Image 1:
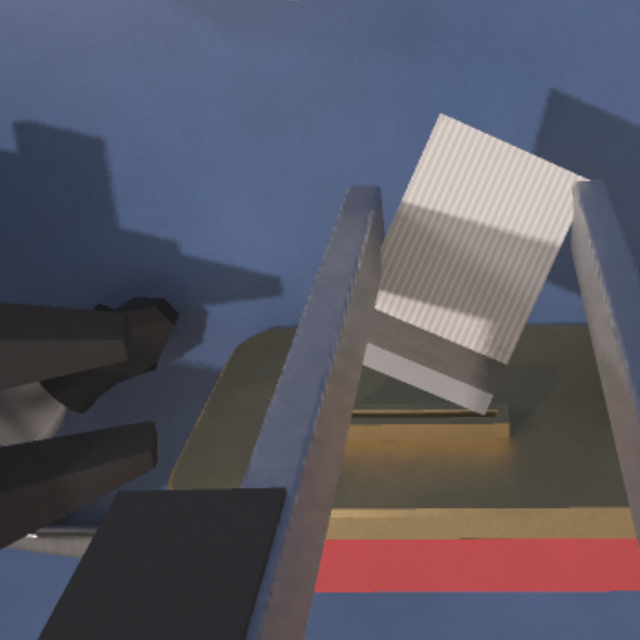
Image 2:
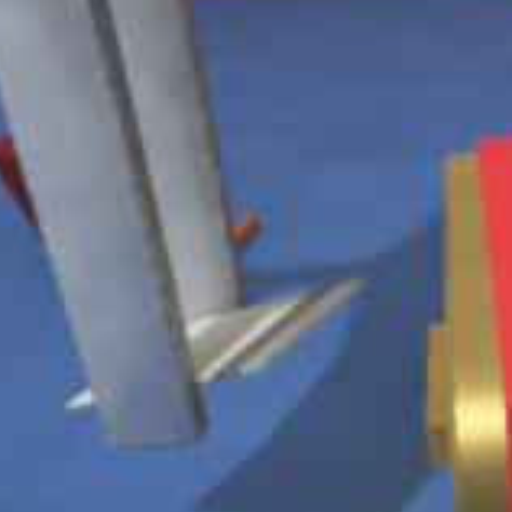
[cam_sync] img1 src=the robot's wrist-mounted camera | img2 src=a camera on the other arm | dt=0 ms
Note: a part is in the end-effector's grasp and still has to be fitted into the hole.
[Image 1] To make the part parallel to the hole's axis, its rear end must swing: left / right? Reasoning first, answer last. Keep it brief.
Leading end at (410, 383)
30 mm back along its center line: (478, 230)
If it were straight, that would be at (400, 231)
The difference has a component of 80.0 px right
At about 5.86 px/mm, that's 80.0 / 5.86 = 13.7 mm
Its rear end leans asin(13.7 / 30) = 27° that way, so its leading end points left
So: left
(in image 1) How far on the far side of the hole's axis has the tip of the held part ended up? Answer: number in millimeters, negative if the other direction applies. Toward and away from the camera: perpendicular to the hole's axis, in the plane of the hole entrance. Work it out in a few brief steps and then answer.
Image 1: leading end at (410, 383), hole at (421, 413)
Image 2: leading end at (315, 320), hole at (429, 388)
Let g be the gap along the axis, d the offset away from image 1's camera, and s the offset to the right in image 1
s ≈ -1.9 mm
In image 1 it looks 5.4 mm out along the axis: 0.8 g + 0.6 d = 5.4
In image 2 it looks -11.3 mm across the axis (down is positive): 0.93 d - 0.37 s = -11.3
Solving: g = 16.4 mm, d = -12.9 mm
So: -12.9
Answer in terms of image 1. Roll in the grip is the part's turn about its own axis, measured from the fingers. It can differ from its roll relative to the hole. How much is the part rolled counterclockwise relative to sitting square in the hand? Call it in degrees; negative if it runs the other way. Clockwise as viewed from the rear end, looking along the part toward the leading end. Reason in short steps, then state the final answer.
Across its leading end, its midline runs from (336, 353) to (482, 413)
Square in the fingers, that would run from (337, 351) to (482, 415)
So it's rolled about 5° counterclockwise
So: 5
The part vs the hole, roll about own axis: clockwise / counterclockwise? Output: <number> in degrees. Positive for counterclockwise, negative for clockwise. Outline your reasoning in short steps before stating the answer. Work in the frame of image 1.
Across its leading end, its midline runs from (336, 353) to (482, 413)
Matched to the hole, that would run from (336, 352) to (482, 414)
So it's rolled about 1° counterclockwise
So: 1
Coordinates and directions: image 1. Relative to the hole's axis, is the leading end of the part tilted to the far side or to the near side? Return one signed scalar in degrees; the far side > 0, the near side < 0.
-18
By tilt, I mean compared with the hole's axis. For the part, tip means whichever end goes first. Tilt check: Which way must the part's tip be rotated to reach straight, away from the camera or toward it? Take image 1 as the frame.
The tip must be rotated 18° away from the camera.
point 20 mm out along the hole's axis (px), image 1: (416, 327)
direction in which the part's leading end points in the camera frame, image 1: [-0.41, 0.91, 0.05]
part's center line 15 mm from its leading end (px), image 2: (245, 336)
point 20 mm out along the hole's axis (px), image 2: (305, 395)
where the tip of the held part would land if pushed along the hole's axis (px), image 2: (423, 313)
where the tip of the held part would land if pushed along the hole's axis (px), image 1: (414, 457)
